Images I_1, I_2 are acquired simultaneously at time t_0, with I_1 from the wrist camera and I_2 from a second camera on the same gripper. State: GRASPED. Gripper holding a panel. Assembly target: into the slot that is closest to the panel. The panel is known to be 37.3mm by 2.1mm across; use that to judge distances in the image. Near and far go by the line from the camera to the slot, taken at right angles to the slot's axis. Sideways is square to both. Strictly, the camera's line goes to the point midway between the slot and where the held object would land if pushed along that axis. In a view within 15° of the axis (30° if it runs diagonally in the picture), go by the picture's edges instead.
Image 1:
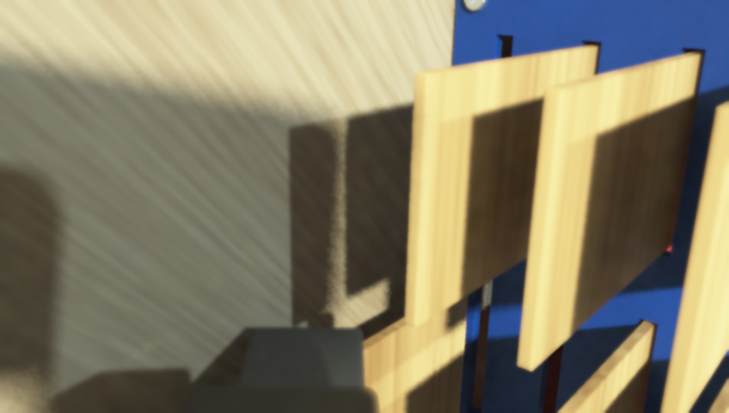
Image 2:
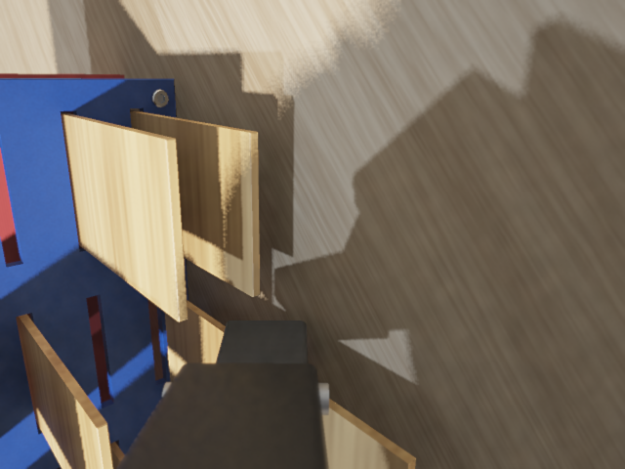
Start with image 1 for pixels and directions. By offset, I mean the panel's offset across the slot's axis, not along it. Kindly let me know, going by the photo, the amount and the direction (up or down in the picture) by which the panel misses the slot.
Up, 0.6 mm
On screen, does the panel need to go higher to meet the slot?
No
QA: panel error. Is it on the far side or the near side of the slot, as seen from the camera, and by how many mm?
Far side, 1.0 mm
